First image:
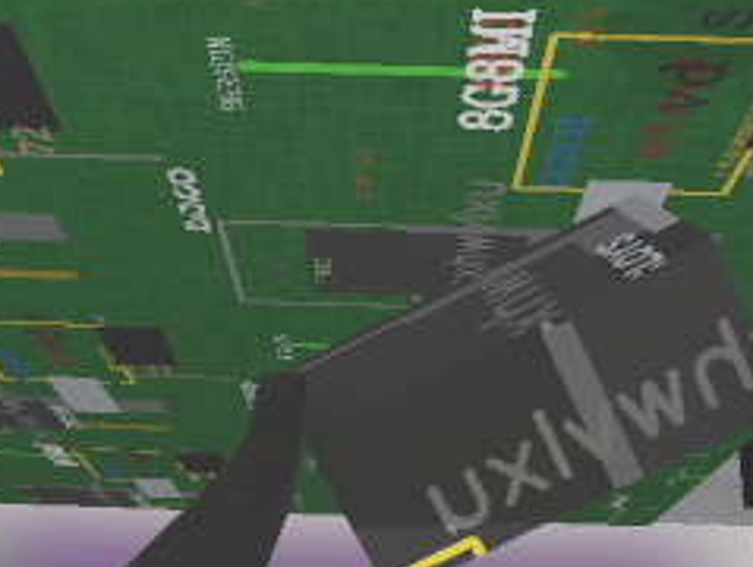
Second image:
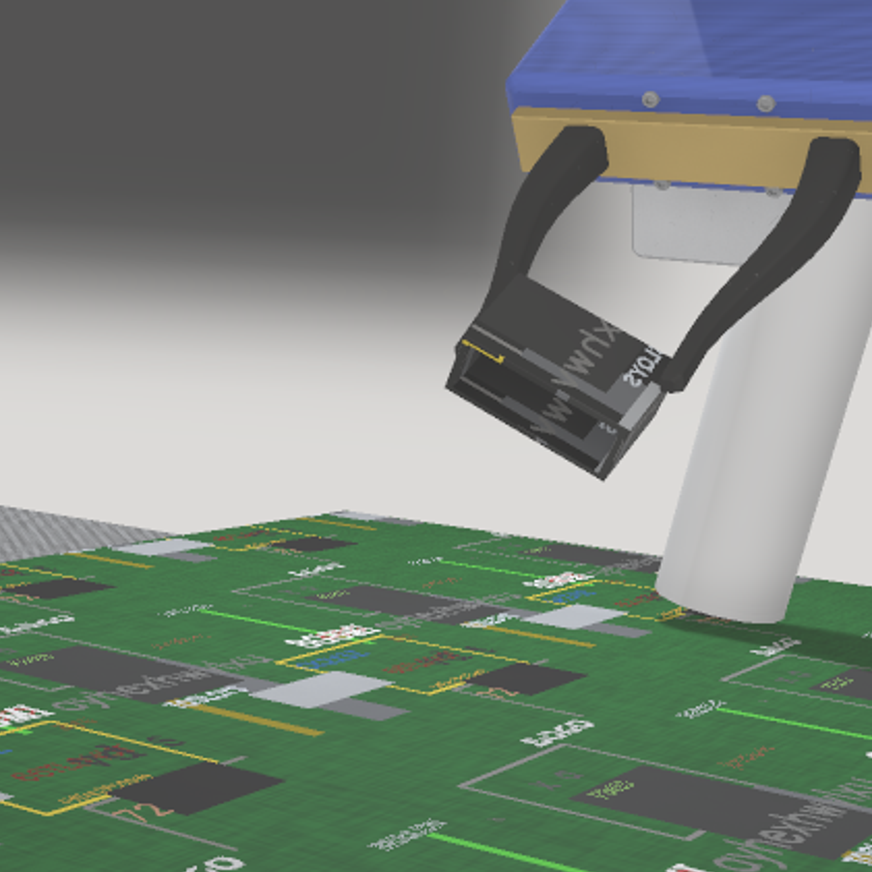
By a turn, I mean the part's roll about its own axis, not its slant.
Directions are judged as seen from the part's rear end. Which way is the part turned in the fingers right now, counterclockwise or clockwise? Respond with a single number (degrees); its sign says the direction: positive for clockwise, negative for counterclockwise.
-26
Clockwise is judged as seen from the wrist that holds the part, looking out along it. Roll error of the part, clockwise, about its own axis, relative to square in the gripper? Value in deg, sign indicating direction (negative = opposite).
-26
